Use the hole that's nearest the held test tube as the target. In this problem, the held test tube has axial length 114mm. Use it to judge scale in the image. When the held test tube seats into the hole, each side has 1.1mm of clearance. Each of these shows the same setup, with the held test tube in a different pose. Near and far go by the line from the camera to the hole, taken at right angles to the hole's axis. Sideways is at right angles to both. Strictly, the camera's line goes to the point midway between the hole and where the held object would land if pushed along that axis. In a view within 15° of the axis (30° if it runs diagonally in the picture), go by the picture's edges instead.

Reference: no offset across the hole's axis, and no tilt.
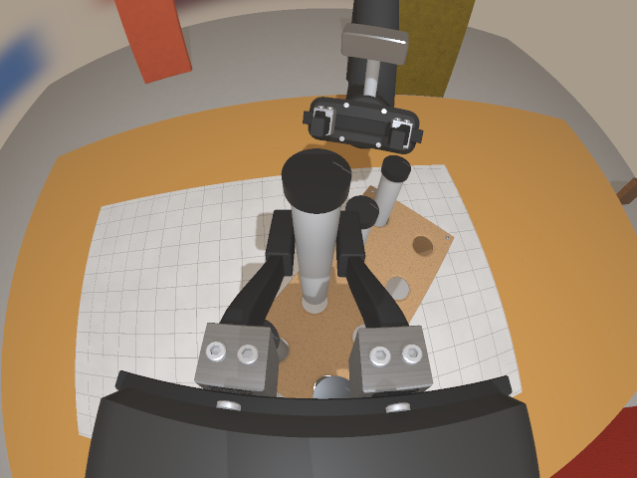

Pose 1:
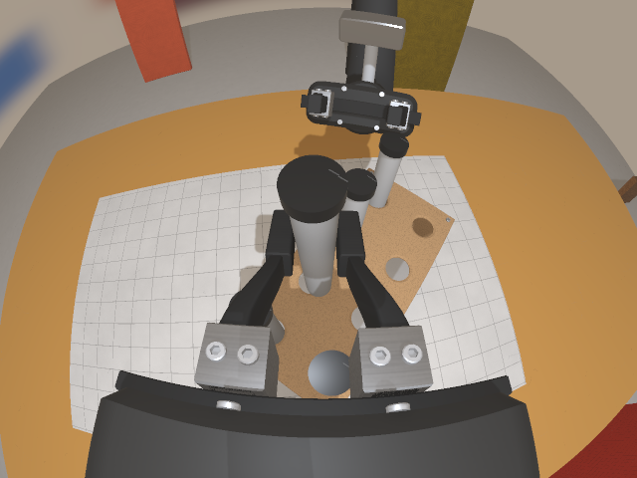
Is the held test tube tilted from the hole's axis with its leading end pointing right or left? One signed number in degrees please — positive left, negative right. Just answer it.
-2
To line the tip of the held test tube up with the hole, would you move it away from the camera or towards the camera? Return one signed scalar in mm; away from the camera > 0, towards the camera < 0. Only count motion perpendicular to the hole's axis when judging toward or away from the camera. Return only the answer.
5.6
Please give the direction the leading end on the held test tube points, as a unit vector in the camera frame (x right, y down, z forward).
[0.02, 0.40, 0.91]

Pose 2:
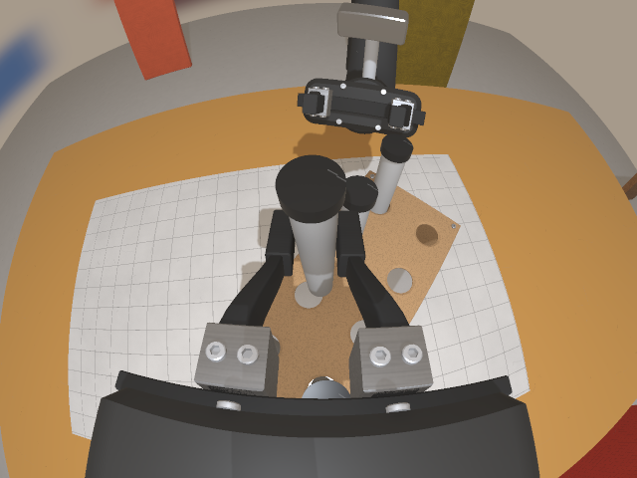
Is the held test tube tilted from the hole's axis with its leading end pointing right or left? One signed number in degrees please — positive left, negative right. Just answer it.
-2
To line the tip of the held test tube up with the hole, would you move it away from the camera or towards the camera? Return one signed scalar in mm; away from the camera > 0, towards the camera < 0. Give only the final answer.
-5.7
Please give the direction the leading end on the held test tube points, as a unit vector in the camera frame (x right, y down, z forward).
[0.03, 0.40, 0.91]

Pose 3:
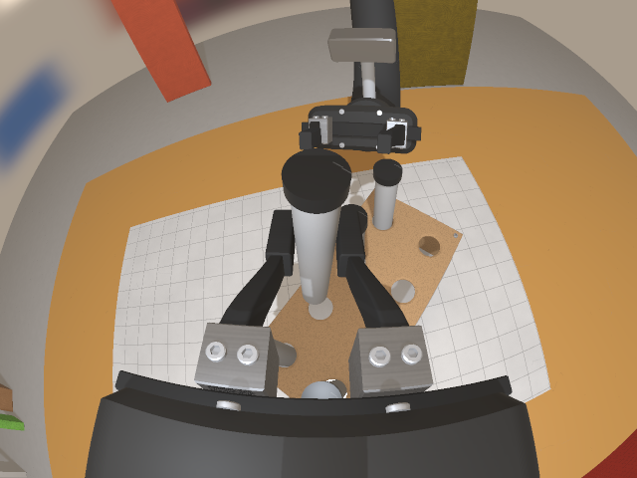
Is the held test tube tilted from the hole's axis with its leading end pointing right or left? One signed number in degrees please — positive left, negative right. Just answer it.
8
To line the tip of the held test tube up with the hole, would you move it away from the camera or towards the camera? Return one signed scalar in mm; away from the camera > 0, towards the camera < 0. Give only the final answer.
-2.3
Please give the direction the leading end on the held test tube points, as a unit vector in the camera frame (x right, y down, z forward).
[-0.02, 0.47, 0.88]

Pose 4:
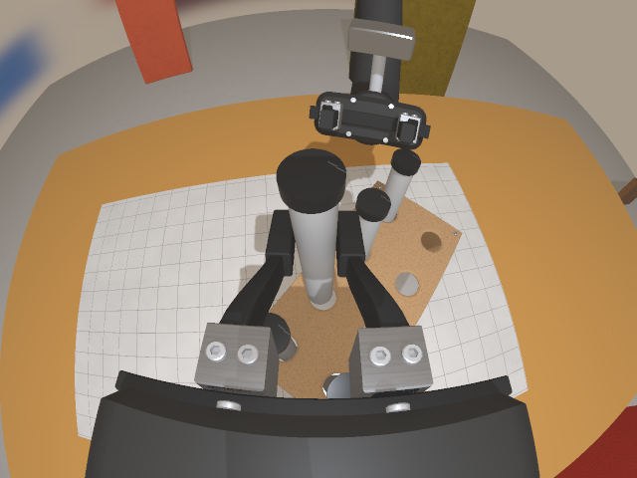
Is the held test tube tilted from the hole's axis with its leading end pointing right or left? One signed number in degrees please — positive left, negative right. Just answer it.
-2
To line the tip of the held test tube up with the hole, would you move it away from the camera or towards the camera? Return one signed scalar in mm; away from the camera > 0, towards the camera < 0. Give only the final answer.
1.5
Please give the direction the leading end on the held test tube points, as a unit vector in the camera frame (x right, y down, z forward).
[0.03, 0.47, 0.88]

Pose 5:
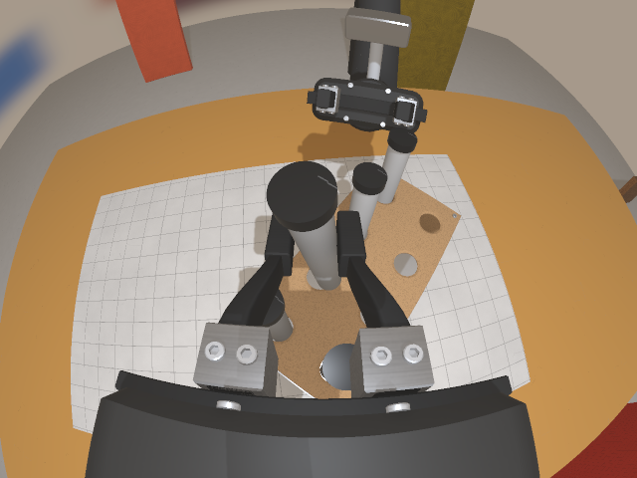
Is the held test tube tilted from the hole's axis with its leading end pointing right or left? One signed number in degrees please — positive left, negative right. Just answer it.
-6
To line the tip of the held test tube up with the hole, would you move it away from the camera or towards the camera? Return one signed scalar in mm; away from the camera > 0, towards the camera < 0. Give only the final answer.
2.8
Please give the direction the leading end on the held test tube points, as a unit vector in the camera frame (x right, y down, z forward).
[0.10, 0.35, 0.93]

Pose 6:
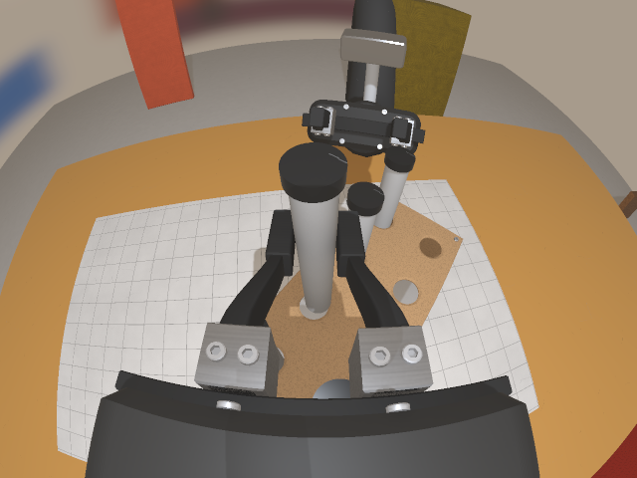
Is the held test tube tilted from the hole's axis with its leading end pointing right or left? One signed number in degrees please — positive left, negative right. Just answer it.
-2
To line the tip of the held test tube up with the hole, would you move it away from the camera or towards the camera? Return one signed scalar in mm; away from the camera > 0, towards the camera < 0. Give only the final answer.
-2.3
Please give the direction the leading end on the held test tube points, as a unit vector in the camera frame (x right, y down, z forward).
[0.01, 0.54, 0.84]

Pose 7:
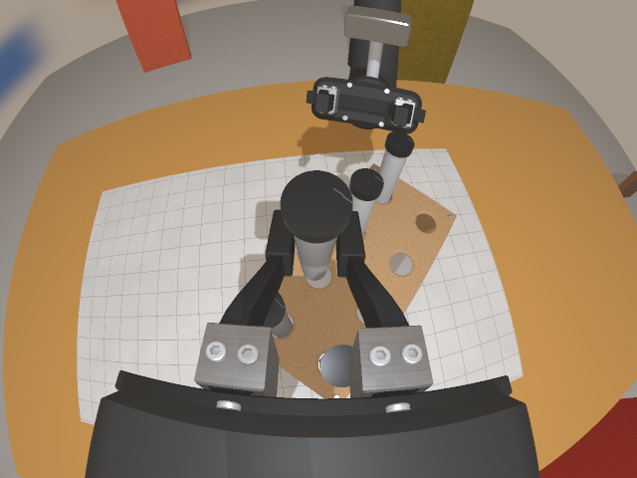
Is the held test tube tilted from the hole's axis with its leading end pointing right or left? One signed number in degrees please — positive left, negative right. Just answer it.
0
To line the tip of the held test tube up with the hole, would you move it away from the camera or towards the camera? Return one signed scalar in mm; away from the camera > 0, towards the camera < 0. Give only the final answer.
-0.4
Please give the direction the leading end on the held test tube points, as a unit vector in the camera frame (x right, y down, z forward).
[-0.02, 0.26, 0.96]
